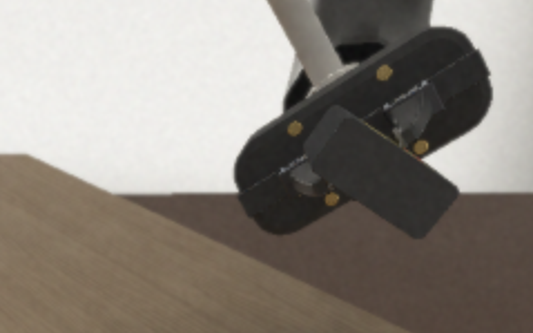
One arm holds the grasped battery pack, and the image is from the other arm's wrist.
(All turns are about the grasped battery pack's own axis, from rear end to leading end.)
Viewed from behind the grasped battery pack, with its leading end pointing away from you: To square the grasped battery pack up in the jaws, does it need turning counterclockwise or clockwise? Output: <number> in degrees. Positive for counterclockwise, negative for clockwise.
25

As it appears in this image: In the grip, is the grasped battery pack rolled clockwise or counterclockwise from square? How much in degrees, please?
counterclockwise, 25°

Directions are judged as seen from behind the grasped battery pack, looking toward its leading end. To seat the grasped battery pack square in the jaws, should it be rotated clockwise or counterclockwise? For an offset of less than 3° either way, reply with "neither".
counterclockwise

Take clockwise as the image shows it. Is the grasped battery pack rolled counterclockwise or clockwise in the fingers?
counterclockwise
